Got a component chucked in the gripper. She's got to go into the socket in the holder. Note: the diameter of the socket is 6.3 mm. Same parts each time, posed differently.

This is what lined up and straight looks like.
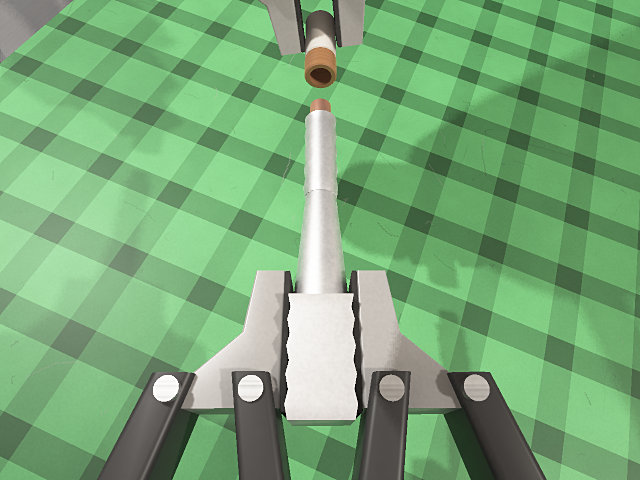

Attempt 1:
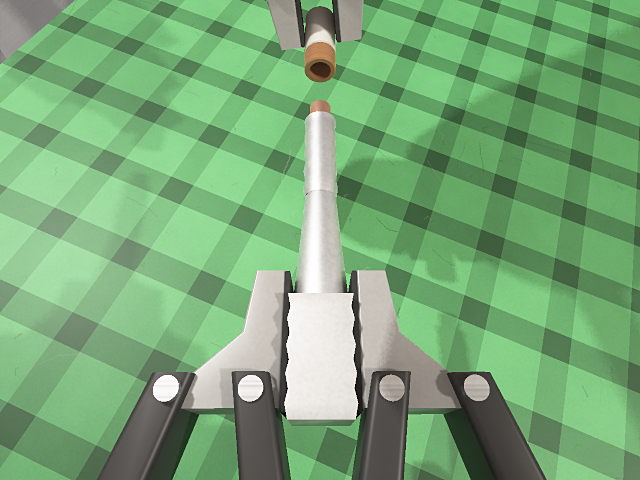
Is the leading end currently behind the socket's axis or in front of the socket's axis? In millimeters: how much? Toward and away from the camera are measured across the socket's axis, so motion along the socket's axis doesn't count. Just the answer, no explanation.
0.2 mm in front

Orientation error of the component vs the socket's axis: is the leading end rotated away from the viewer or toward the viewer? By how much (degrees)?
0 deg

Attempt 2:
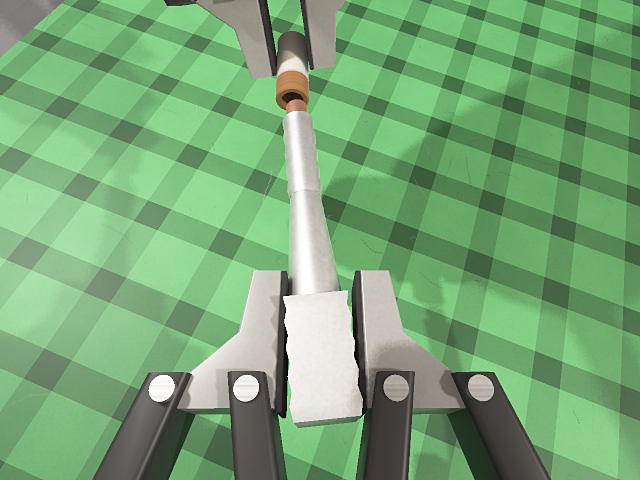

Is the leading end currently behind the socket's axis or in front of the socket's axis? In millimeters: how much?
0.4 mm in front

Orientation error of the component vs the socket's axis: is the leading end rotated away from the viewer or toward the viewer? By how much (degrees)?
0 deg
